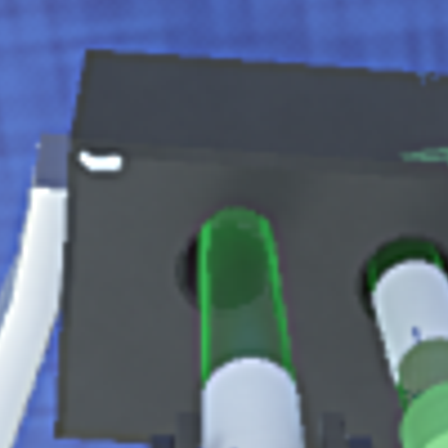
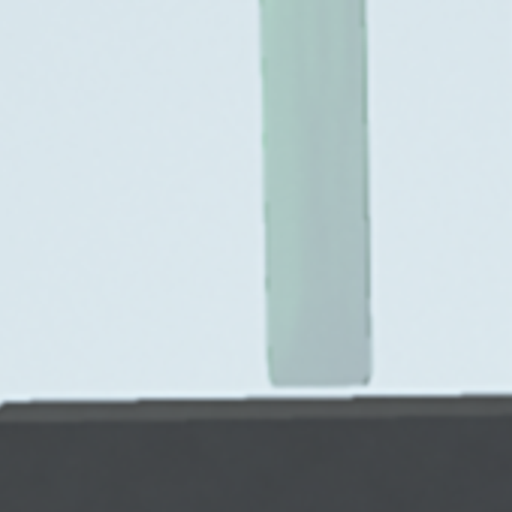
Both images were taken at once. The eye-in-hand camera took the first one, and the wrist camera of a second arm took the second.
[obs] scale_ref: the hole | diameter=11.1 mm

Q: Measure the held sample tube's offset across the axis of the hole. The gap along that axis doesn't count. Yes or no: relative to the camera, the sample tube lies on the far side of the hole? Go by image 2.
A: Yes

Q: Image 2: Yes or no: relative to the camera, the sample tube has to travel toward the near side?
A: Yes

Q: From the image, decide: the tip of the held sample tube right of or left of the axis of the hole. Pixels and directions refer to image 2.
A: right

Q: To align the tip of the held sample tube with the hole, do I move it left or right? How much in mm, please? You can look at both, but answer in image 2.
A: left, 1 mm

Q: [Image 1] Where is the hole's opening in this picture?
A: (227, 271)

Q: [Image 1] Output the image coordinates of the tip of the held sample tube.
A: (236, 240)

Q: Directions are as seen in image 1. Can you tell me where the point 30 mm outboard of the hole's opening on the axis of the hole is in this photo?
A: (235, 378)

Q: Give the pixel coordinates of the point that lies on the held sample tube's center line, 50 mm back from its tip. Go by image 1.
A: (252, 434)

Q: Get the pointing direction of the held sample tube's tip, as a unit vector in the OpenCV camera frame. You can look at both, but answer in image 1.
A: [0.02, -0.43, 0.90]

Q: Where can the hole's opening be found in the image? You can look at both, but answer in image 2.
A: (311, 403)

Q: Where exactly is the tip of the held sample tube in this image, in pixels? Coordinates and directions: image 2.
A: (320, 386)

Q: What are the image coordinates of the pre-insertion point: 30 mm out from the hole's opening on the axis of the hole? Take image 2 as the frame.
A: (304, 41)

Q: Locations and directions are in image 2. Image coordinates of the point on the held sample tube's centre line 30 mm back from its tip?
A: (313, 39)

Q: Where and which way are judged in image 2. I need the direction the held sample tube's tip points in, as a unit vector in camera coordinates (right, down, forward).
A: [0.01, 1.00, 0.07]

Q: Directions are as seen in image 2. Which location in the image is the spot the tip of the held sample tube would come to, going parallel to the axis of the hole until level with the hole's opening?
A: (320, 404)

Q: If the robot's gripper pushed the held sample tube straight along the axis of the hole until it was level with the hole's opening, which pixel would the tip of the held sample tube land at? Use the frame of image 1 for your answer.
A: (235, 236)
